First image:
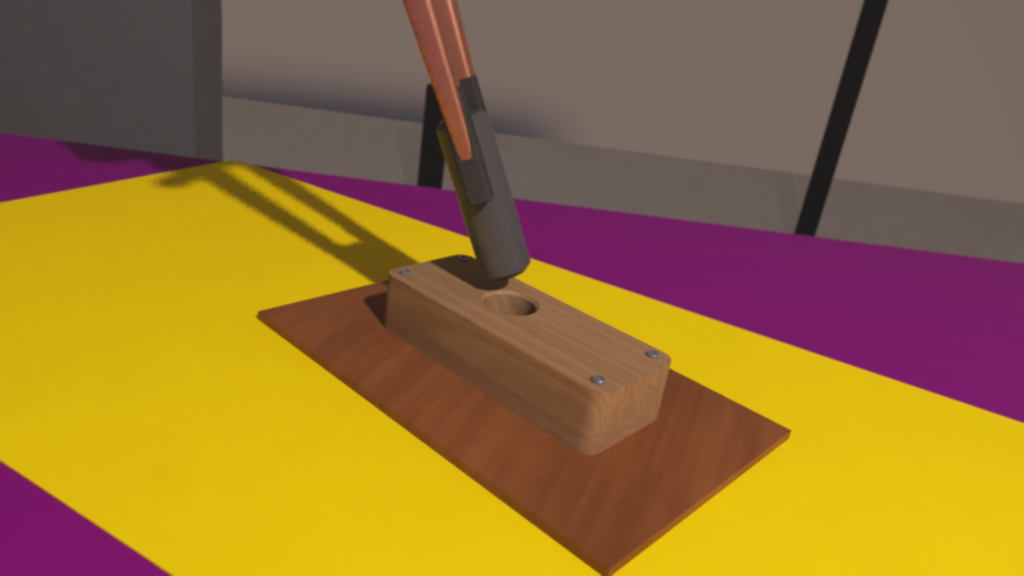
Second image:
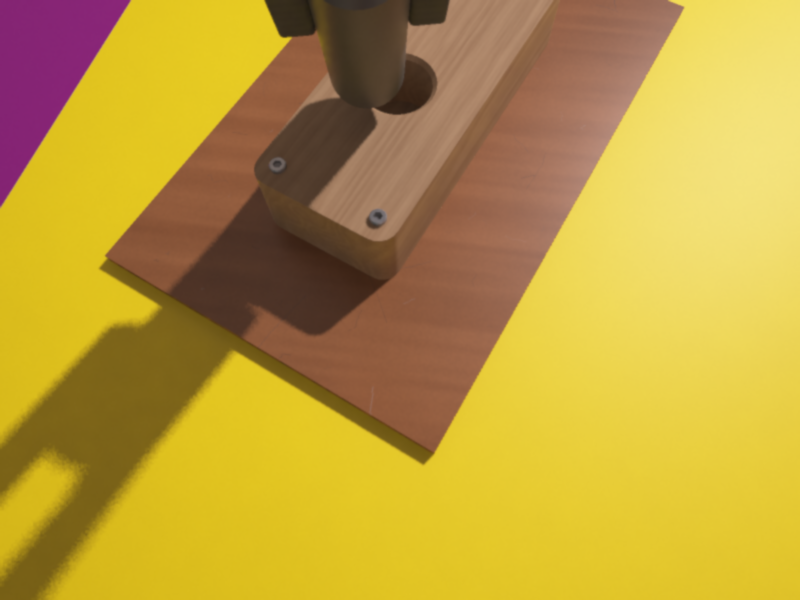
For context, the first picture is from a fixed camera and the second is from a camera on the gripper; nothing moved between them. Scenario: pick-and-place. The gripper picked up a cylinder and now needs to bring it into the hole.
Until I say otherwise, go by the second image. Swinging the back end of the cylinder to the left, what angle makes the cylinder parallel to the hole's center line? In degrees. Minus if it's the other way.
+1

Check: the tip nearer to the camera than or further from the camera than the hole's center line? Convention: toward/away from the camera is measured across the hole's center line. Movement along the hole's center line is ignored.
Nearer

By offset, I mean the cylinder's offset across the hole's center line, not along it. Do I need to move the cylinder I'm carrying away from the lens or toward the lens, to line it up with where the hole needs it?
I need to move it away from the lens.

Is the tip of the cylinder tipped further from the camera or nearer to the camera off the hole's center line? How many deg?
24° further

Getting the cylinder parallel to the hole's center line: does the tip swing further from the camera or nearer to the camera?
Nearer

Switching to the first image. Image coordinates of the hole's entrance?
(510, 302)

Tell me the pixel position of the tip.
(507, 272)

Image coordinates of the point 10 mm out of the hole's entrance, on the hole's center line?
(514, 275)

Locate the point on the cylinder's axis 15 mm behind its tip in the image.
(495, 231)

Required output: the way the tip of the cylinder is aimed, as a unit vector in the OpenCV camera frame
[0.27, 0.90, 0.33]

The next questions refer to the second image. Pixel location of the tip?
(367, 73)

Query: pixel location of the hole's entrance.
(397, 83)

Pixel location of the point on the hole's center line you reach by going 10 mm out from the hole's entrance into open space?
(396, 52)

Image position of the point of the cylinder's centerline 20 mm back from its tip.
(363, 39)

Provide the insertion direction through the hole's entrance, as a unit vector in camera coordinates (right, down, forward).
[0.02, 0.38, 0.93]

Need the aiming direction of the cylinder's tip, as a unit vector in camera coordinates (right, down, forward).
[-0.02, -0.02, 1.00]

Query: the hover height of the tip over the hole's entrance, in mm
7

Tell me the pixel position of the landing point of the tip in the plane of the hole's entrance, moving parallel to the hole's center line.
(369, 95)

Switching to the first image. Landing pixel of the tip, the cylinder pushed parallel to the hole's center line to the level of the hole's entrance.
(504, 292)

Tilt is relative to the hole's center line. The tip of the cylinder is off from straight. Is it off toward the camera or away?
toward
